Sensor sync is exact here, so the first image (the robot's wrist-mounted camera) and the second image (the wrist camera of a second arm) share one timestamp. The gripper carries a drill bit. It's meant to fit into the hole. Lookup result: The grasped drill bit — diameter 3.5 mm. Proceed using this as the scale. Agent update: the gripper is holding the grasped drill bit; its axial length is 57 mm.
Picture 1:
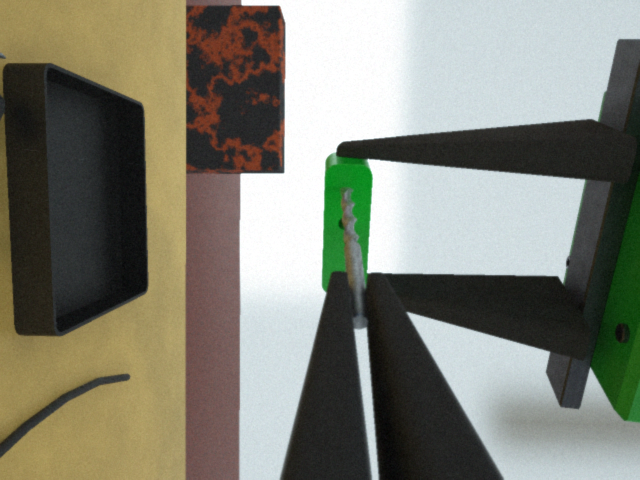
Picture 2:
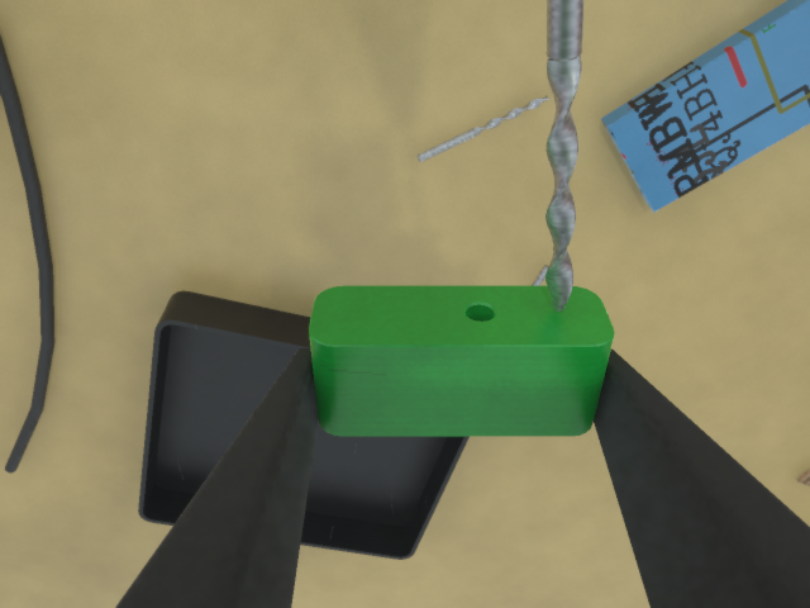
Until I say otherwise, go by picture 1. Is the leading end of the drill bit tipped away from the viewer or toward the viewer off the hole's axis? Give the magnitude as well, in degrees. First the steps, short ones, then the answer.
If it were straight, the drill bit would be seen about 16° from end-on
It's seen about 23° from end-on
Its tail end leans 23 - 16 = 7° away from the viewer, so its leading end points toward the viewer
Answer: 7° toward
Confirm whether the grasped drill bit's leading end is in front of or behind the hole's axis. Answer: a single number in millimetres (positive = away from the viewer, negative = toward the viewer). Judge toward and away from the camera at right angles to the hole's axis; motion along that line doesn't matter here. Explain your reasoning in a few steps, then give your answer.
Picture 1: leading end at x=346, y=189, hole at x=345, y=224
Picture 2: leading end at x=558, y=304, hole at x=480, y=311
Let g be the gap along the axis, d the offset away from picture 1's camera, and s the offset to the right in picture 1
s ≈ 1.5 mm
In picture 1 it looks -9.0 mm out along the axis: 0.34 g + 0.94 d - 0.01 s = -9.0
In picture 2 it looks 1.8 mm out along the axis: 0.8 g - 0.17 d - 0.57 s = 1.8
Solving: g = 1.2 mm, d = -10.0 mm
Answer: -10.0
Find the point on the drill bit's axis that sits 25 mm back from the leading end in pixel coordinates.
x=351, y=233
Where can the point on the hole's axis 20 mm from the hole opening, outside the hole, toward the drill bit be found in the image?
x=347, y=252
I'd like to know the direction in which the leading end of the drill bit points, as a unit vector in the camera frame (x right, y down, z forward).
[0.01, -0.47, 0.88]
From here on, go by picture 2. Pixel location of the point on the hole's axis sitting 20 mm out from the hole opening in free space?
x=492, y=168
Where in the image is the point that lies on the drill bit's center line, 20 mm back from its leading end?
x=561, y=160
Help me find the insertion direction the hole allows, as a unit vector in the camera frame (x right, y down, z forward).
[0.00, 0.81, 0.59]
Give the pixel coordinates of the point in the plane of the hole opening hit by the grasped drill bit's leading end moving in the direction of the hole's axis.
x=557, y=311
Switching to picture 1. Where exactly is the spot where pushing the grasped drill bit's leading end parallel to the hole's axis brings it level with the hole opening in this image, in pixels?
x=346, y=188
